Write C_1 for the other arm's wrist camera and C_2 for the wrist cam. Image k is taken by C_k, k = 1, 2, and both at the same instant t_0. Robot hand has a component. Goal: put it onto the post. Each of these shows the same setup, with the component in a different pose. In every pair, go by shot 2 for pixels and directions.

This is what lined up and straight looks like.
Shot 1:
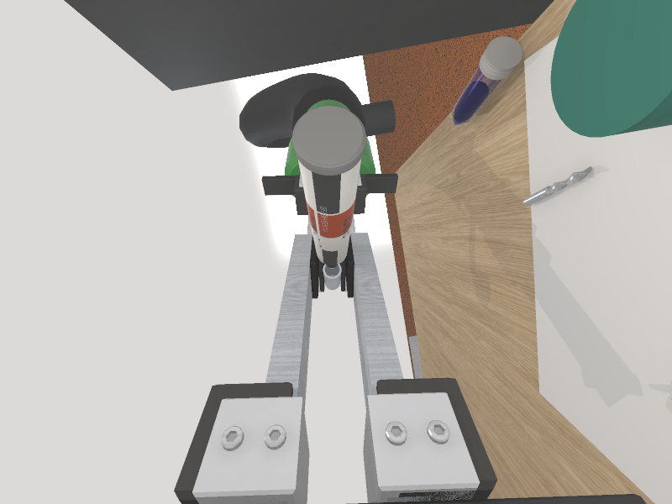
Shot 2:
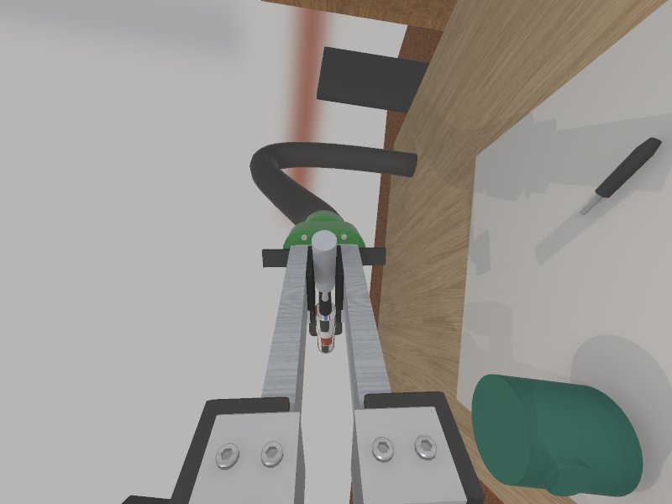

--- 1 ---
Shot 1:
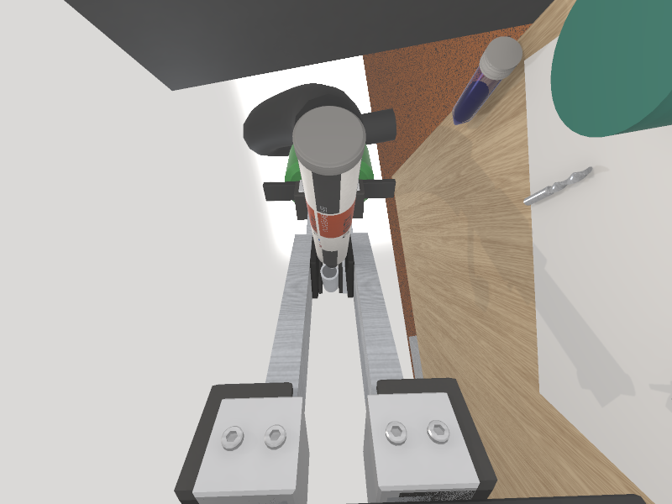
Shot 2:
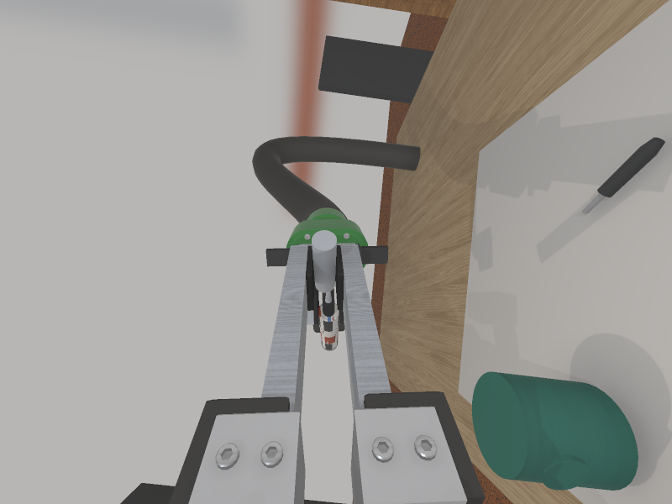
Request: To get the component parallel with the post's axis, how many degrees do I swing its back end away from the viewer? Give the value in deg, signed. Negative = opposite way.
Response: -2

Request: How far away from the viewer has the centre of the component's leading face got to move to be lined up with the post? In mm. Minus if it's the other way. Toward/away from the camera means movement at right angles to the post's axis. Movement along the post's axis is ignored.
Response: 0.1

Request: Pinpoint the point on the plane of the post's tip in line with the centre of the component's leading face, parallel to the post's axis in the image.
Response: (325, 292)
